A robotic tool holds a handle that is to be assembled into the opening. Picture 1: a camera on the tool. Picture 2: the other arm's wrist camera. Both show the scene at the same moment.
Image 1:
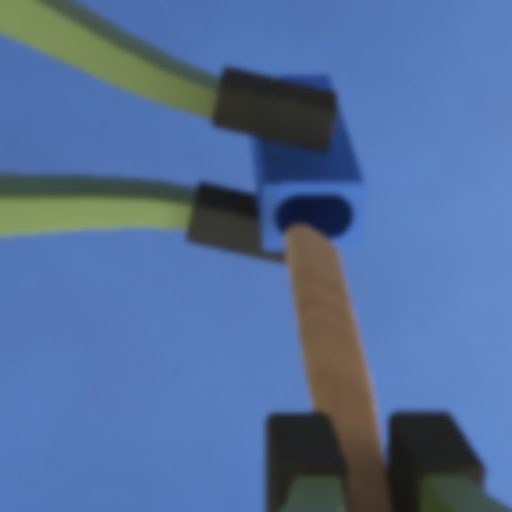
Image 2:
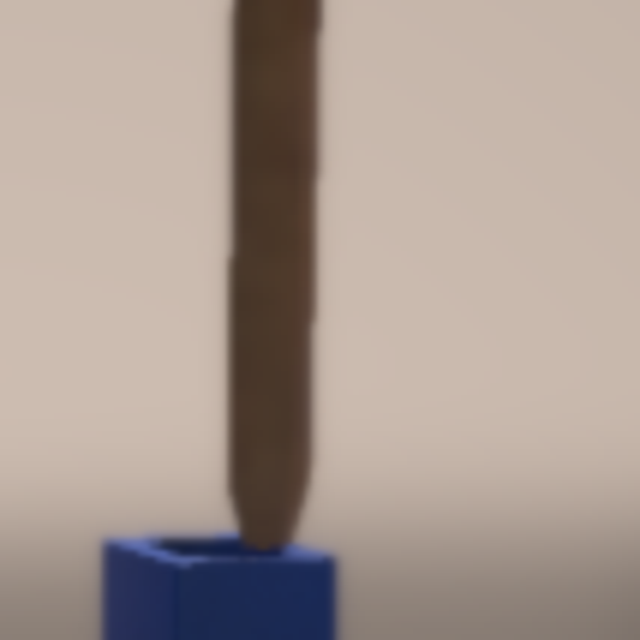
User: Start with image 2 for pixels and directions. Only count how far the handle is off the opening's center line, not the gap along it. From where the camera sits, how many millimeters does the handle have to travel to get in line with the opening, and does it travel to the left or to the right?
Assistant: 3.4 mm, to the left
